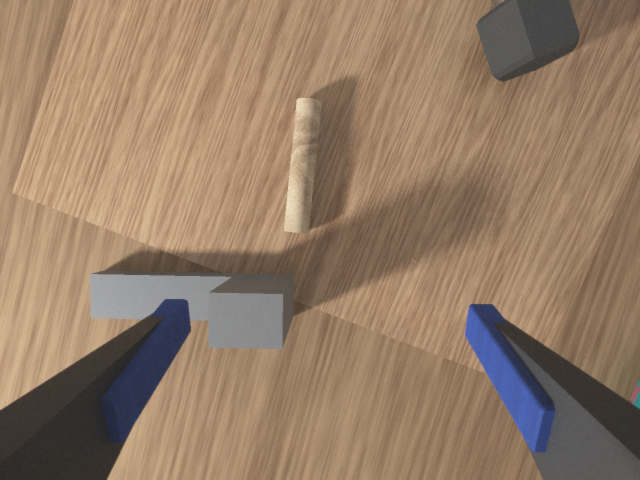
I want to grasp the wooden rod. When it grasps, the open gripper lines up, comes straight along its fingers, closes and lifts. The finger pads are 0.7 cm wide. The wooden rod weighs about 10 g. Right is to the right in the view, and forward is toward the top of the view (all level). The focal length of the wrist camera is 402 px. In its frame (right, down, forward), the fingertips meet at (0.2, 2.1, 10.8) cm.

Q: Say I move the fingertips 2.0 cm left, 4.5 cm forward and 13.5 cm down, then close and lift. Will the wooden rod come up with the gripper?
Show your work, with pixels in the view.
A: Open fingertips: (232, 182) and (356, 183)
Their height above the table: 2.7 cm
Way in: clear.
Between the pads: nothing. They close 1.1 cm short of it.
Answer: No

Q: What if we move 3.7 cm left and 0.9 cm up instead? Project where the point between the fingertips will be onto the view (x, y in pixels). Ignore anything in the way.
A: (176, 326)
